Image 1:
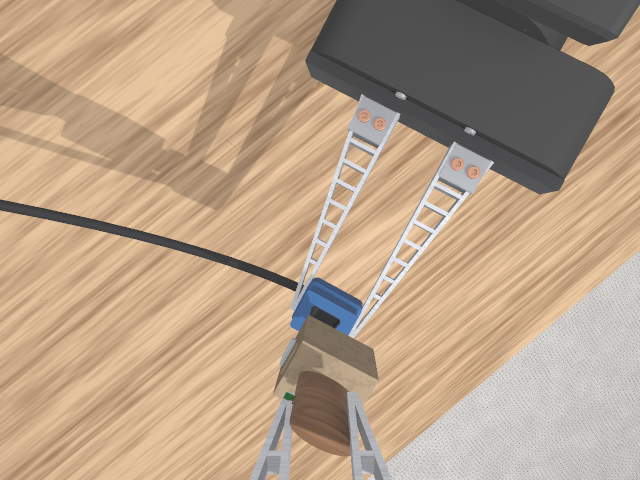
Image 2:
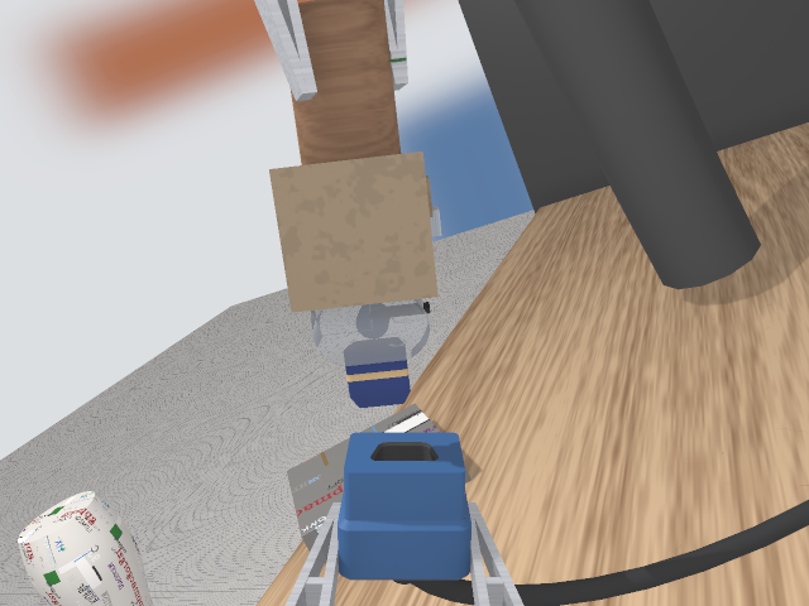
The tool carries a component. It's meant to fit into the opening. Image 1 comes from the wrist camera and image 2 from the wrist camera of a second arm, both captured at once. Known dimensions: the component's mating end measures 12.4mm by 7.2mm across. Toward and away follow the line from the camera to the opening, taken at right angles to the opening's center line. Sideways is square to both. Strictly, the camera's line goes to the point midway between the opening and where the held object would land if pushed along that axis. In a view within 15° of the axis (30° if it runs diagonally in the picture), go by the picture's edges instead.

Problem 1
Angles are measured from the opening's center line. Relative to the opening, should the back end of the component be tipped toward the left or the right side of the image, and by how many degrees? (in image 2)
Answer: Toward the right side, 6 degrees

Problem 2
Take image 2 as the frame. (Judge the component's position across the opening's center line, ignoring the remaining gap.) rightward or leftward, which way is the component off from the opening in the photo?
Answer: leftward
